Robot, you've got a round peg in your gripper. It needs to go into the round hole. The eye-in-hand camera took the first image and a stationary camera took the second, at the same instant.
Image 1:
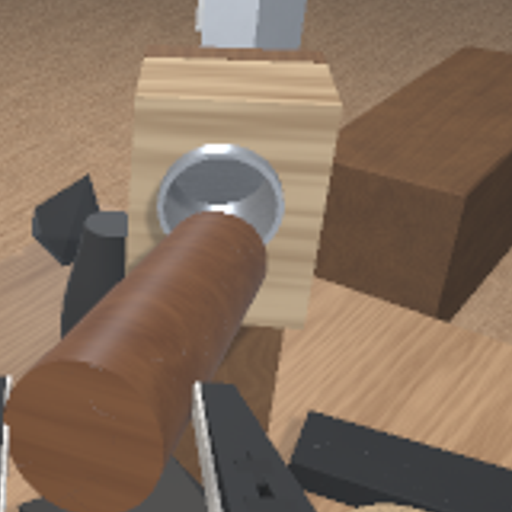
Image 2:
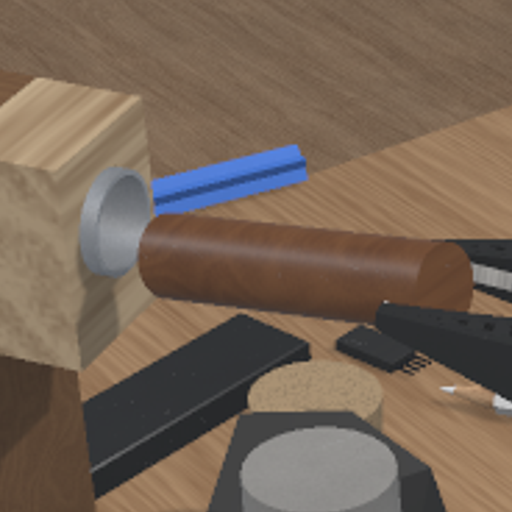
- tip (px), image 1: [215, 259]
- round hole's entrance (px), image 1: [219, 208]
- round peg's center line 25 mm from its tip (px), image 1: [186, 298]
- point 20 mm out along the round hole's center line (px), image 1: [220, 256]
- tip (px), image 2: [168, 255]
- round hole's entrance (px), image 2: [123, 223]
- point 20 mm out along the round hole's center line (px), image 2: [203, 239]
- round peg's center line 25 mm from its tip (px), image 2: [251, 265]
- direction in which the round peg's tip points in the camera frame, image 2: [-0.86, -0.15, 0.50]
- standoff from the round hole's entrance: 11.0 mm
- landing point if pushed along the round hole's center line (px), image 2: [125, 246]
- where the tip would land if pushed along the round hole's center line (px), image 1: [215, 233]
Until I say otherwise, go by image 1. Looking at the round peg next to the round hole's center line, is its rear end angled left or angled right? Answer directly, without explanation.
left
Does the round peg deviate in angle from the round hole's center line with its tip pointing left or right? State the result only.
right
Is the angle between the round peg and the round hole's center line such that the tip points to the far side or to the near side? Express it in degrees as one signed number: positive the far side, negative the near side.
14
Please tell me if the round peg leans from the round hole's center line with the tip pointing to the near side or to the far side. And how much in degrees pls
far side, 14°
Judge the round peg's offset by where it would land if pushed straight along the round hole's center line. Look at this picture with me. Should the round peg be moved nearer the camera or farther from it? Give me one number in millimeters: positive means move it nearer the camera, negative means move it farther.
+5.7 mm
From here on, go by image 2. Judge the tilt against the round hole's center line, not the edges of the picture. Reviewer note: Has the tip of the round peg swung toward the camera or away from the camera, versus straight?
The tip has swung 17° away from the camera.
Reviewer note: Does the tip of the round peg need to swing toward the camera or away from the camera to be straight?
The tip needs to swing 17° toward the camera.
